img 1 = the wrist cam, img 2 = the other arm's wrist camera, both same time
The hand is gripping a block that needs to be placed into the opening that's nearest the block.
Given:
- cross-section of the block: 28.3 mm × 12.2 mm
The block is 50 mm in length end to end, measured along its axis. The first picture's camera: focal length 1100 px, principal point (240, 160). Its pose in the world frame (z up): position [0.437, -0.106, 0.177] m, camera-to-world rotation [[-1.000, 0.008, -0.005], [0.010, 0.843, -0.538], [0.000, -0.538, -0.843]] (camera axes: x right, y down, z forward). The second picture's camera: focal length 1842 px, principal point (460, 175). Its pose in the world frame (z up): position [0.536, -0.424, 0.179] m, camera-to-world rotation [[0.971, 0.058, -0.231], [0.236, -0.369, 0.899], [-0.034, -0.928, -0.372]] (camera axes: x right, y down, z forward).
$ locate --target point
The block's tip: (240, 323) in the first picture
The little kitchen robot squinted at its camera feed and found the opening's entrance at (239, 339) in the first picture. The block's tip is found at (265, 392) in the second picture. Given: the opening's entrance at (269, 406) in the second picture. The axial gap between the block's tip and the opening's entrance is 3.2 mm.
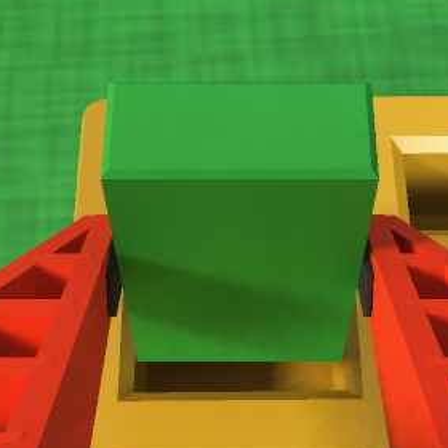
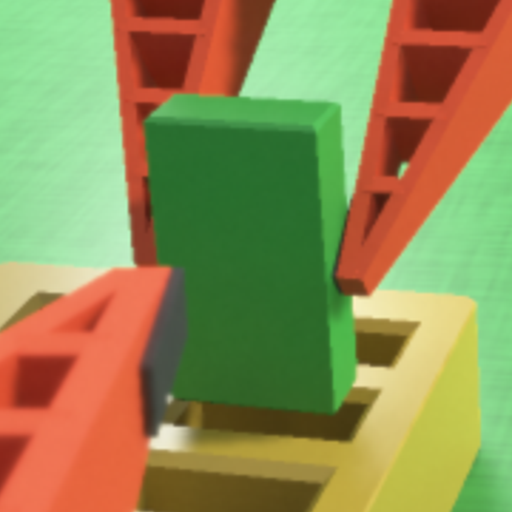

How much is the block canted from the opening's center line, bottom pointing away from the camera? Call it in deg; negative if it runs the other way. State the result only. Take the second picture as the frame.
0
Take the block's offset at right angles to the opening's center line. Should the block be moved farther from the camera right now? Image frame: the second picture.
Yes
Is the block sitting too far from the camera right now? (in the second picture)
No
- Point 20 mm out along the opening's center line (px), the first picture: (239, 277)
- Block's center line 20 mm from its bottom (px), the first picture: (240, 258)
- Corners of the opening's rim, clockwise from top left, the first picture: (136, 295), (342, 293), (348, 385), (132, 387)
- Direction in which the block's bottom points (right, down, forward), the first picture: [0.00, 0.54, 0.84]
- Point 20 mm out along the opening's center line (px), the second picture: (260, 298)
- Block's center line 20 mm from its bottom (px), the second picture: (256, 282)
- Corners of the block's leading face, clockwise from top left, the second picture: (202, 370), (351, 384), (332, 415), (178, 400)
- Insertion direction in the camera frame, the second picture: [0.03, 0.93, 0.37]
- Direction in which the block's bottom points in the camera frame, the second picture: [0.03, 0.93, 0.37]
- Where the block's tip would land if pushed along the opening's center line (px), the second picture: (266, 409)
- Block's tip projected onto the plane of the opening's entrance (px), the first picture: (240, 332)
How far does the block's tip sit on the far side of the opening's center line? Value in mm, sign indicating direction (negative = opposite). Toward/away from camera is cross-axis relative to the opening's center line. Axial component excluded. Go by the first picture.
1
